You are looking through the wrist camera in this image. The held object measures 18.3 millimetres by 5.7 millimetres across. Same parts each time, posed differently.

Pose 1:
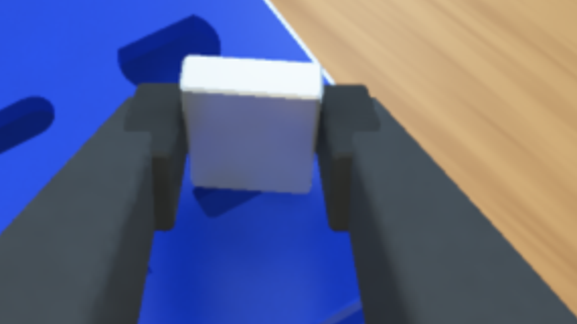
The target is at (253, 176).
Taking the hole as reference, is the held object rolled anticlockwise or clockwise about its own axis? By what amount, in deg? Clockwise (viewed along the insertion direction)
clockwise, 34.2°

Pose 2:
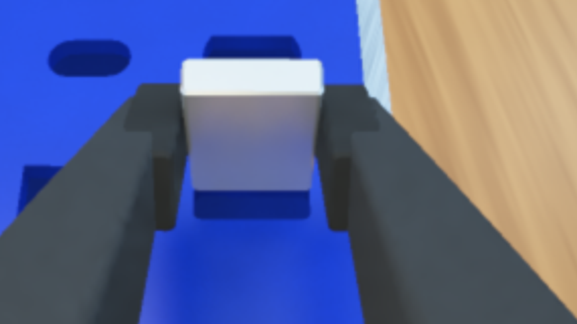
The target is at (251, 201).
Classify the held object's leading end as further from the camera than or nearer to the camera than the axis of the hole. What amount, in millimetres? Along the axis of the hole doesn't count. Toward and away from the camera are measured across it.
0 mm
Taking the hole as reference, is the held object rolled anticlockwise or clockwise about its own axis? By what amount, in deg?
0.0°

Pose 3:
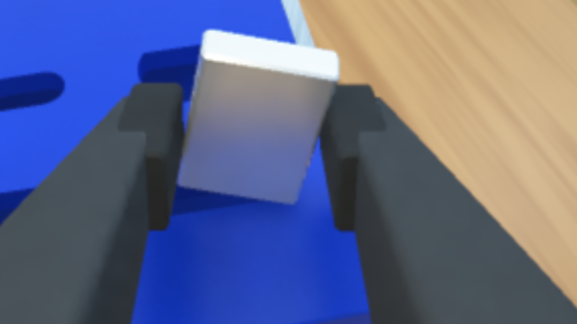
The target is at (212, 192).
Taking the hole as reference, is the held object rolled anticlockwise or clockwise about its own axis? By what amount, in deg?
clockwise, 13.3°

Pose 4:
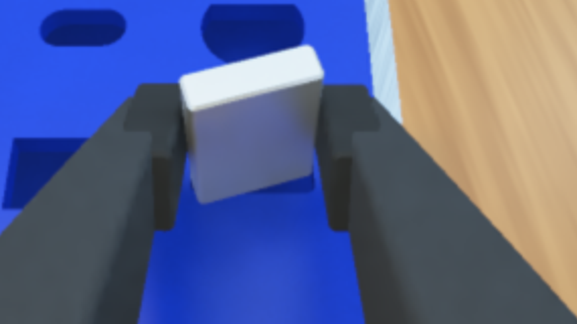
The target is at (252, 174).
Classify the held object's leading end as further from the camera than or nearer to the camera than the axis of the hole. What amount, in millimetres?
0 mm
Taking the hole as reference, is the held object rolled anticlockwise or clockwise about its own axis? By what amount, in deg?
anticlockwise, 17.5°

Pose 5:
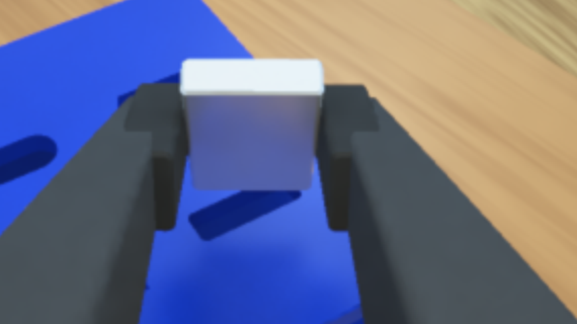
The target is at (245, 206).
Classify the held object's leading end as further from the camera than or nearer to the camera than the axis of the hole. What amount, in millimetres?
nearer, 2 mm
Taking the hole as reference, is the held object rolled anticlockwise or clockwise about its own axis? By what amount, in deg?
clockwise, 30.7°

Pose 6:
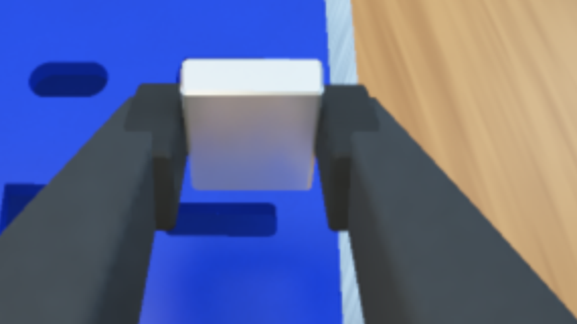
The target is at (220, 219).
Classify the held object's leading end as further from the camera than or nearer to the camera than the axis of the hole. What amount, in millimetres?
nearer, 1 mm
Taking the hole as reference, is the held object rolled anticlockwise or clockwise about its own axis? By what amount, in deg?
0.0°

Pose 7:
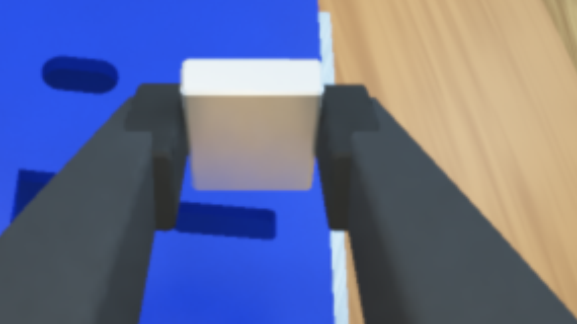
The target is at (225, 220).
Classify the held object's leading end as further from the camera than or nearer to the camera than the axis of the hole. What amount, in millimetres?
nearer, 5 mm
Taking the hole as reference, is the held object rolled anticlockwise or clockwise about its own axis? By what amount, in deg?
0.0°

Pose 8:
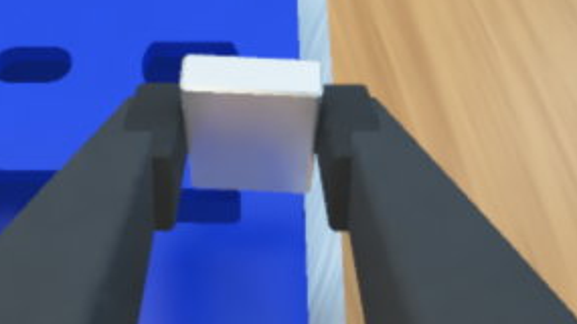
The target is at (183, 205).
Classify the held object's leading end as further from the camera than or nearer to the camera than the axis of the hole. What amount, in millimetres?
nearer, 1 mm
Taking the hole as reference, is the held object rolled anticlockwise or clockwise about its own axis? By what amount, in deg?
clockwise, 3.4°
